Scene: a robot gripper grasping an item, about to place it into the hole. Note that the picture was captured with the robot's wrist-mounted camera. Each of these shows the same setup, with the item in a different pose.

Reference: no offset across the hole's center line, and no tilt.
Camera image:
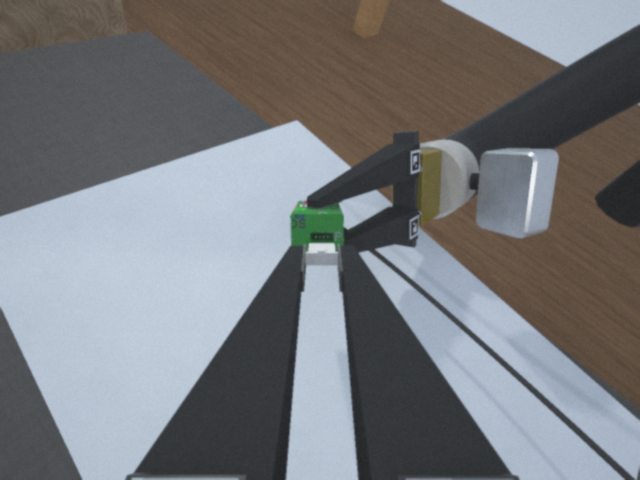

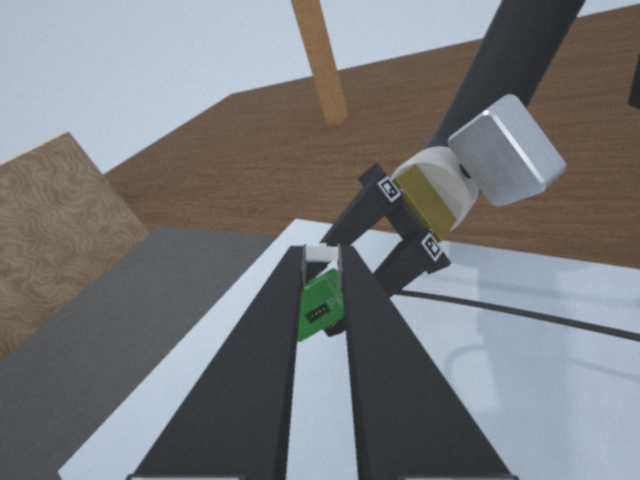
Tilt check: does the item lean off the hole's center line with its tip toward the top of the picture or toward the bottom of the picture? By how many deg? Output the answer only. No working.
Down, 8°

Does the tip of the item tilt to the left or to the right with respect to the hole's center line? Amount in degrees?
Left, 13°

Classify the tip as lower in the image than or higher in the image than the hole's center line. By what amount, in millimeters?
Higher, 25.7 mm
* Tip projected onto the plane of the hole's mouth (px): (319, 255)
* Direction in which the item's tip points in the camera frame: [-0.08, 0.13, 0.99]

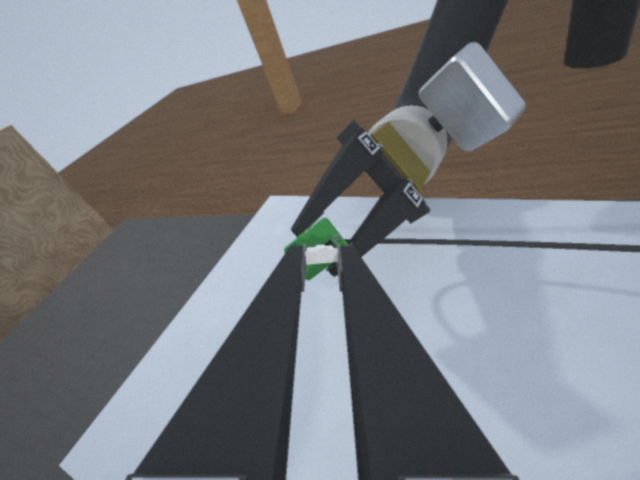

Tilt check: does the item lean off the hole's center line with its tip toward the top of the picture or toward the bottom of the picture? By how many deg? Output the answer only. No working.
Up, 2°

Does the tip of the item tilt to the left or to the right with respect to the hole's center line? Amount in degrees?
Left, 5°

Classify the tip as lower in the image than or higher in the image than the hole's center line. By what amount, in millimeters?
Higher, 0.5 mm
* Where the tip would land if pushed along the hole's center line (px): (320, 249)
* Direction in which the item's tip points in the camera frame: [-0.05, -0.08, 1.00]

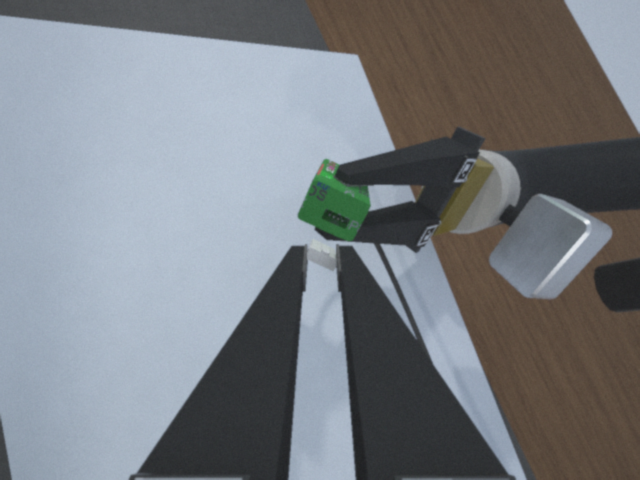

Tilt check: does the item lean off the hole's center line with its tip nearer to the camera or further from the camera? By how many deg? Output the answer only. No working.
Further, 10°

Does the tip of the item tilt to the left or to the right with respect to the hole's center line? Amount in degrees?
Left, 4°

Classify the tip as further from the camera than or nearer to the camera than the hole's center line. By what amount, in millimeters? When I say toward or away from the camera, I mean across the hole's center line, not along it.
Further, 14.0 mm
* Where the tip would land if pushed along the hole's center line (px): (322, 247)
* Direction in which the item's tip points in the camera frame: [0.01, -0.24, 0.97]

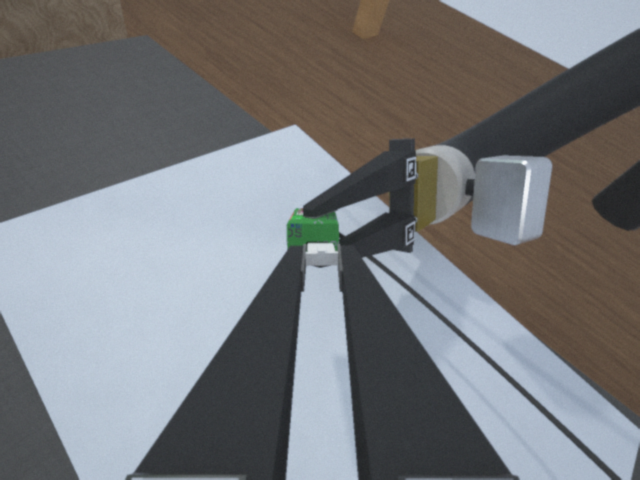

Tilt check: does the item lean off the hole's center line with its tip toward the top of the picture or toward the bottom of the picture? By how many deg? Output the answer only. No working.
0°

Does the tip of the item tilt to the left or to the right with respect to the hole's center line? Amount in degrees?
Left, 2°

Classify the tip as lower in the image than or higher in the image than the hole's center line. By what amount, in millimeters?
Higher, 4.9 mm
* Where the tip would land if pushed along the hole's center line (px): (320, 236)
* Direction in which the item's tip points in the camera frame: [-0.04, -0.23, 0.97]
